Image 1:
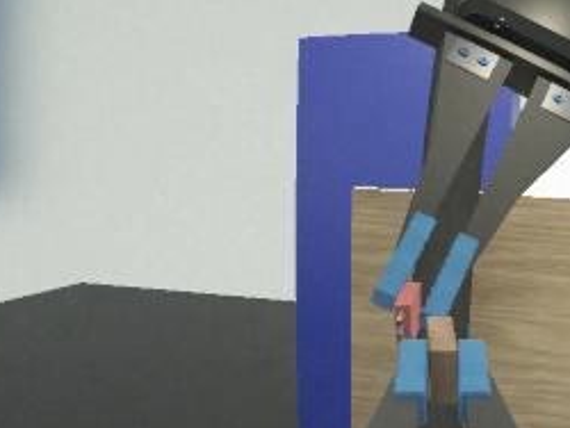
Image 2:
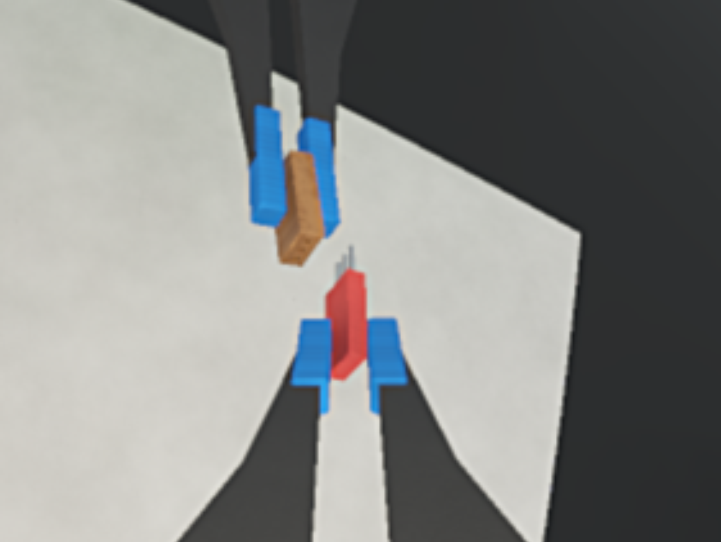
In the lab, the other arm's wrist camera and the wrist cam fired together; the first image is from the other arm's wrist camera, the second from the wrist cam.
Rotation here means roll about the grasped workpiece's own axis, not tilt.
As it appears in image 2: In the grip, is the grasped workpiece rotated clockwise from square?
Yes

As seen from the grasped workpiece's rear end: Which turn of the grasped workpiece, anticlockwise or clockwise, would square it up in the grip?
Anticlockwise

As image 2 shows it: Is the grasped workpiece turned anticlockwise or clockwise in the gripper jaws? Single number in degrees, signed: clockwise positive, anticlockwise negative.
27

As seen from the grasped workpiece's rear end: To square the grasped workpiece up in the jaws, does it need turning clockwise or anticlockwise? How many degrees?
Anticlockwise, 27°
